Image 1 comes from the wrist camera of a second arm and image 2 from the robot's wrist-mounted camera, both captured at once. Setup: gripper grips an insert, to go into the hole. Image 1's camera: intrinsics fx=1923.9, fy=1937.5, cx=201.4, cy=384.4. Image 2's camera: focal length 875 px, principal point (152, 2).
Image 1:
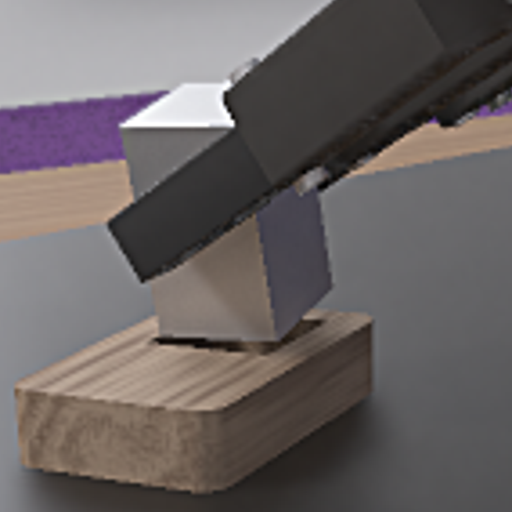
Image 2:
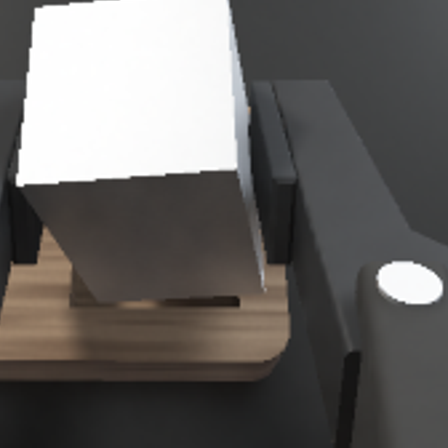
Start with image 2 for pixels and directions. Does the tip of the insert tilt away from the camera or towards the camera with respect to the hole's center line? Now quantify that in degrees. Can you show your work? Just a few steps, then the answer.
If it were straight, the insert would be seen about 21° from end-on
It's seen about 24° from end-on
Its top leans 24 - 21 = 3° away from the camera, so its tip points towards the camera
Answer: towards, 3°
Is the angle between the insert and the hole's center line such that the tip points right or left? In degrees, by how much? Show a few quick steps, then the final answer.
Tip at (179, 218)
30 mm back along its center line: (133, 97)
If it were straight, that would be at (187, 107)
The difference has a component of 54.3 px left
At about 10.19 px/mm, that's 54.3 / 10.19 = 5.3 mm
Its top leans asin(5.3 / 30) = 10° that way, so its tip points right
Answer: right, 10°
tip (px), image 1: (247, 311)
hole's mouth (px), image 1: (238, 331)
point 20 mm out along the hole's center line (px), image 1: (233, 201)
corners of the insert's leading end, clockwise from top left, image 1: (160, 336), (220, 283), (333, 288), (277, 342)
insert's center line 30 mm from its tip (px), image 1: (215, 124)
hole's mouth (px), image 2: (154, 225)
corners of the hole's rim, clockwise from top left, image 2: (78, 150), (231, 151), (239, 308), (69, 307)
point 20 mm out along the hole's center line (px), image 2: (155, 160)
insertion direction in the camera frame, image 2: [0.00, 0.56, 0.83]
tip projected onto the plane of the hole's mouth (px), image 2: (178, 225)
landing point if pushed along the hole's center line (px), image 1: (248, 326)
